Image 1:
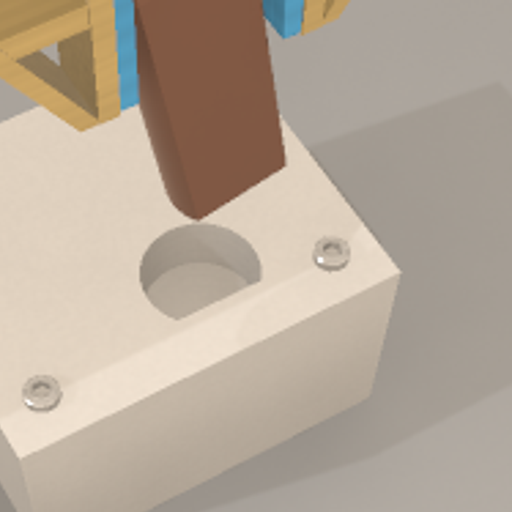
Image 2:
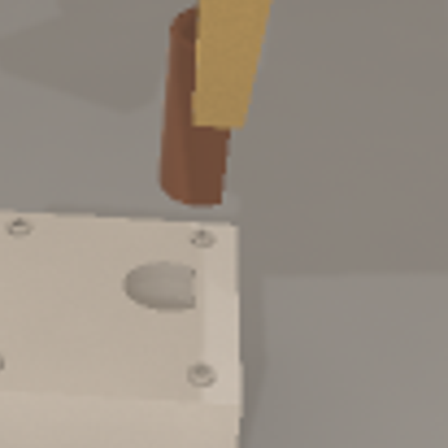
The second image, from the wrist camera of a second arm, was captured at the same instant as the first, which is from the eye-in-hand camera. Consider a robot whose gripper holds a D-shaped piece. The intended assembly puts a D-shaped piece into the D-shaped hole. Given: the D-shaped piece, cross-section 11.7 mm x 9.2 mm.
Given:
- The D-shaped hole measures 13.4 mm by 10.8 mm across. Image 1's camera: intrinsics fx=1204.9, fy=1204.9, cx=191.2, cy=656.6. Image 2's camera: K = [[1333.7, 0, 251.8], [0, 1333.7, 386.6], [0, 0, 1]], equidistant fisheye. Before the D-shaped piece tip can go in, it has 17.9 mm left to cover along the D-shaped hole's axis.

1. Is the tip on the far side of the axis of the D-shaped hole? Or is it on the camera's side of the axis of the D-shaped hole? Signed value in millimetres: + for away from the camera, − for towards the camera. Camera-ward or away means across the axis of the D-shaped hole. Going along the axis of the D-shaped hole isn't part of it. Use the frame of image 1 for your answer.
-2.7

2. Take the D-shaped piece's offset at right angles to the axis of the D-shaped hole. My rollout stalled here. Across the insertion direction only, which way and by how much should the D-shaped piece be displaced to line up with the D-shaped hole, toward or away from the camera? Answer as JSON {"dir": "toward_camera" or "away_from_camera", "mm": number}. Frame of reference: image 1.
{"dir": "away_from_camera", "mm": 2.7}

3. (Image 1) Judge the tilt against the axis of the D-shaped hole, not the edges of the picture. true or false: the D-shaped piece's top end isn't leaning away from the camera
true

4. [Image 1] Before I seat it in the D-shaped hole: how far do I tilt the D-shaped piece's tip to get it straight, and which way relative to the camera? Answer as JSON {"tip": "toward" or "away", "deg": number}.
{"tip": "toward", "deg": 6}

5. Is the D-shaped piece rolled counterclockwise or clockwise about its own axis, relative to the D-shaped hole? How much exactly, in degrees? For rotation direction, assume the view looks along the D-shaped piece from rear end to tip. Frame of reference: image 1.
0 degrees

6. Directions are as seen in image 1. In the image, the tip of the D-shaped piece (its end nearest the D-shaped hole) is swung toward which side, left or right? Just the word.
right

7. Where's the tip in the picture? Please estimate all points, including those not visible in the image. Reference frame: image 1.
(225, 173)

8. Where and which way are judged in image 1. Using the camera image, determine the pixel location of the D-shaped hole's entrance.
(200, 272)

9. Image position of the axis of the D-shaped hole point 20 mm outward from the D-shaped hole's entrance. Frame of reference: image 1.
(202, 134)

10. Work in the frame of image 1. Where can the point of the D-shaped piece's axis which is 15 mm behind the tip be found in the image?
(198, 59)

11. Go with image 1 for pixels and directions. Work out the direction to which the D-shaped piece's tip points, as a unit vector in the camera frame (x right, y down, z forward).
[0.17, 0.24, 0.95]

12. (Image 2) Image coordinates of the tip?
(198, 183)

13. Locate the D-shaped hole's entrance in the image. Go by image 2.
(167, 285)

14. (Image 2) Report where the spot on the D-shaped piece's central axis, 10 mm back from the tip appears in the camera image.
(204, 129)

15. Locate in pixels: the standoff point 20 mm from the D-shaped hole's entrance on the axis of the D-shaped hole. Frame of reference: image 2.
(175, 170)

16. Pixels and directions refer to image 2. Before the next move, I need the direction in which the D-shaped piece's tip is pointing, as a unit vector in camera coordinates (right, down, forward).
[-0.11, 0.64, 0.76]

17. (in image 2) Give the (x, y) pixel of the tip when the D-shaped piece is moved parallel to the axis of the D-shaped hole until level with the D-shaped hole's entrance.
(189, 285)

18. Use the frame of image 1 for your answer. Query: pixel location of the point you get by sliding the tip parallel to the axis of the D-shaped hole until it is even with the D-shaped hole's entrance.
(220, 293)

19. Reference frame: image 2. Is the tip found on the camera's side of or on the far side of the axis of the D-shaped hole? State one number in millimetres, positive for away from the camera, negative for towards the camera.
0.6
